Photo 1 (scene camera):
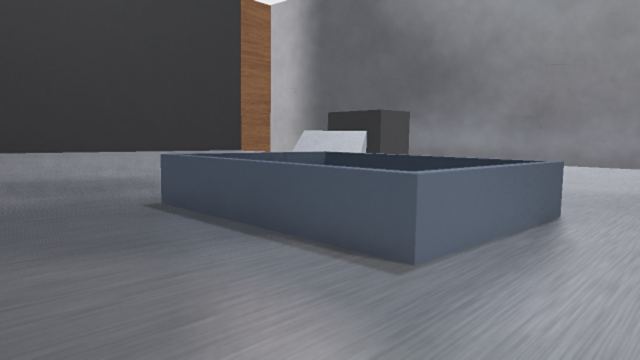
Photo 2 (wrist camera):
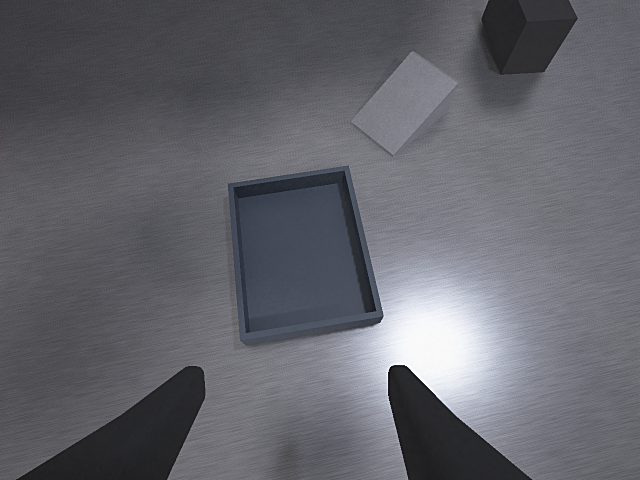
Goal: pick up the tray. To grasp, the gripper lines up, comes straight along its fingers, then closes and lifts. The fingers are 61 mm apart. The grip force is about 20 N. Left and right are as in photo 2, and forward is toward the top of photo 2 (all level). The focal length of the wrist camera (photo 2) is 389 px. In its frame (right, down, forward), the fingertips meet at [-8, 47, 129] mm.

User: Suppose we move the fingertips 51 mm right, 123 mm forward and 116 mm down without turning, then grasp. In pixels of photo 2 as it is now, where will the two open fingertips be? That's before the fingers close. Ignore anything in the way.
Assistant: [340, 215] and [424, 214]

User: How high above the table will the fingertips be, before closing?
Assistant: 15 mm

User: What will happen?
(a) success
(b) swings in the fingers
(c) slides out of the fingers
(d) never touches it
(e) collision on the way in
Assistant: a
